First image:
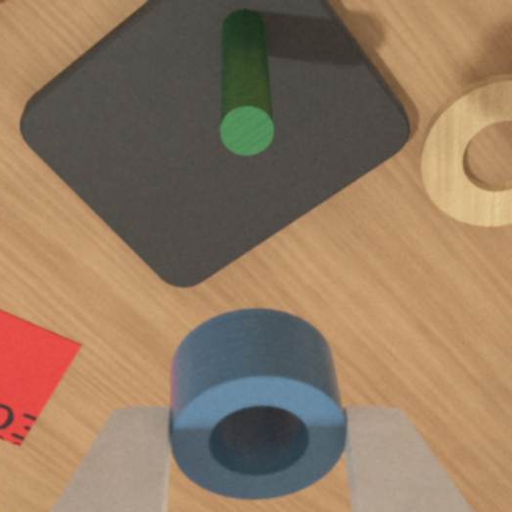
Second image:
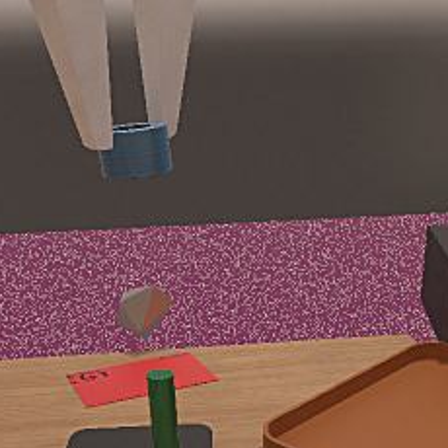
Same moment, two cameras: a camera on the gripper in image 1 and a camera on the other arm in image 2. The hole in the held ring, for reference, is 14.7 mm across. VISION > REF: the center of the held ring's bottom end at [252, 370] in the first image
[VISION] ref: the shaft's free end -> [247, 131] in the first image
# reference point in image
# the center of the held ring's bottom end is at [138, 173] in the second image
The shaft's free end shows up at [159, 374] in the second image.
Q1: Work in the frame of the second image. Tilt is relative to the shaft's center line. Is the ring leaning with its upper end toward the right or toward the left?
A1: Its upper end is leaning toward the left.
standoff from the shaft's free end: 79.7 mm
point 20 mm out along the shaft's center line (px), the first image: [248, 175]
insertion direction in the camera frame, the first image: [0.00, -0.62, 0.78]
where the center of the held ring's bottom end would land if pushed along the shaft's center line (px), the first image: [244, 140]
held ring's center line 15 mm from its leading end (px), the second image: [131, 128]
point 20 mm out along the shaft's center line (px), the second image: [155, 329]
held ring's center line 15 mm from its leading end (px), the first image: [258, 439]
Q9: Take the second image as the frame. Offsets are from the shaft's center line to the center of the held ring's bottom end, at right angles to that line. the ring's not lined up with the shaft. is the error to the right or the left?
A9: to the left
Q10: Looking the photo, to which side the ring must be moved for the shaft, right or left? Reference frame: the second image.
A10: Right
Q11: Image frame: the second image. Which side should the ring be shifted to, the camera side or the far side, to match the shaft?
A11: The camera side, 1.8 mm.
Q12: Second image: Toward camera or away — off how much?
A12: 1.8 mm away from the camera.
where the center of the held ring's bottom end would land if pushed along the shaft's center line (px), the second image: [156, 372]
